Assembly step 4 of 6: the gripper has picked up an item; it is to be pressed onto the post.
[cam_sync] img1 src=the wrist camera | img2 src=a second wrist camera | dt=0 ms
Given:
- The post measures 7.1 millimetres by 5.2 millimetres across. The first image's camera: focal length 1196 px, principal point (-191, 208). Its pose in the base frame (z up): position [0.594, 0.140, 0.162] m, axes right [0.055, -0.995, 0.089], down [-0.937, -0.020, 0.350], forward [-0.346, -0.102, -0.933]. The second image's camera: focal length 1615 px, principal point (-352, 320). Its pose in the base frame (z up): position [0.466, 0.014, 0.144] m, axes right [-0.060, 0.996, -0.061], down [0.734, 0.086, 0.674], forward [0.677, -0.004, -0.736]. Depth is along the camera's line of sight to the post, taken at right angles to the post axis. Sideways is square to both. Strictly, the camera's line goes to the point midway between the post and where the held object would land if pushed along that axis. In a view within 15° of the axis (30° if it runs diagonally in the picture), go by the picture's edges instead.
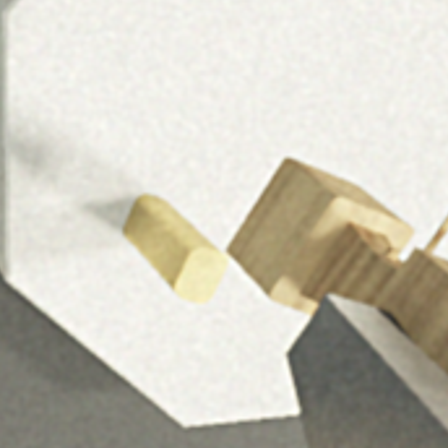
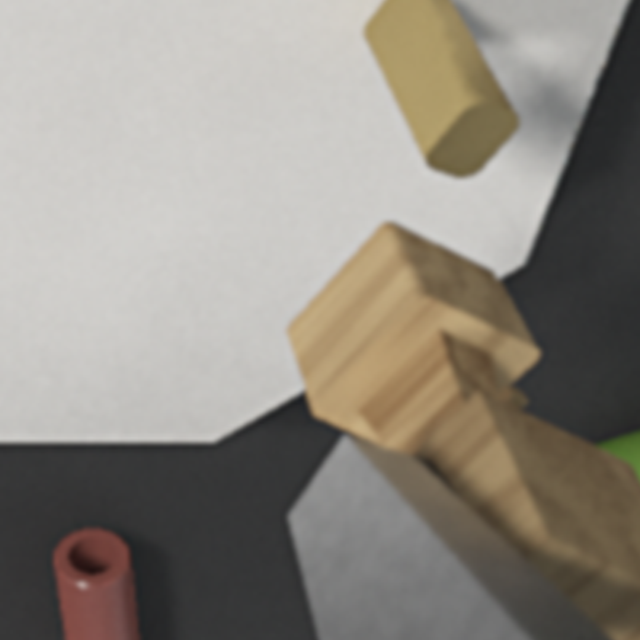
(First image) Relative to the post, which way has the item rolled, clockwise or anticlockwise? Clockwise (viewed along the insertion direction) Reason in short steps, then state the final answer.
Across its leading end, its midline runs from (259, 265) to (323, 168)
Matched to the post, that would run from (263, 267) to (319, 167)
So it's rolled about 5° clockwise
=> clockwise
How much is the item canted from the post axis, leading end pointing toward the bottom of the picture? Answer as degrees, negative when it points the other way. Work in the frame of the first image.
-3
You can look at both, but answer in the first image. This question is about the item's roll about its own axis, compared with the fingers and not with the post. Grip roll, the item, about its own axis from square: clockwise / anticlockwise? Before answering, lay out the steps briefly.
Across its leading end, its midline runs from (259, 265) to (323, 168)
Square in the fingers, that would run from (263, 267) to (318, 167)
So it's rolled about 5° clockwise
=> clockwise
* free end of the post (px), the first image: (202, 276)
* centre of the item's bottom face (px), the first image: (290, 218)
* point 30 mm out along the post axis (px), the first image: (324, 401)
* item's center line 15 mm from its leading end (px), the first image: (365, 285)
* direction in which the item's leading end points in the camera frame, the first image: [-0.14, -0.44, 0.89]
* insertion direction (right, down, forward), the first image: [-0.09, -0.35, 0.93]
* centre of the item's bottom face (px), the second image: (387, 301)
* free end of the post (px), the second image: (472, 141)
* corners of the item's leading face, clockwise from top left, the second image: (385, 215), (499, 271), (389, 381), (280, 330)
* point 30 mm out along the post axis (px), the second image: (613, 407)
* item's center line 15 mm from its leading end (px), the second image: (439, 419)
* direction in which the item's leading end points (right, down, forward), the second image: [0.11, -0.59, 0.80]
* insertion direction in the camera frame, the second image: [0.06, -0.67, 0.74]
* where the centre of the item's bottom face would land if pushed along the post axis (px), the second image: (361, 238)
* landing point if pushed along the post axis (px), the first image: (258, 193)
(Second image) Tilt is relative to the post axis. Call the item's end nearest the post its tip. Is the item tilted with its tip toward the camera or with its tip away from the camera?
It's tilted 7° with its tip away from the camera.
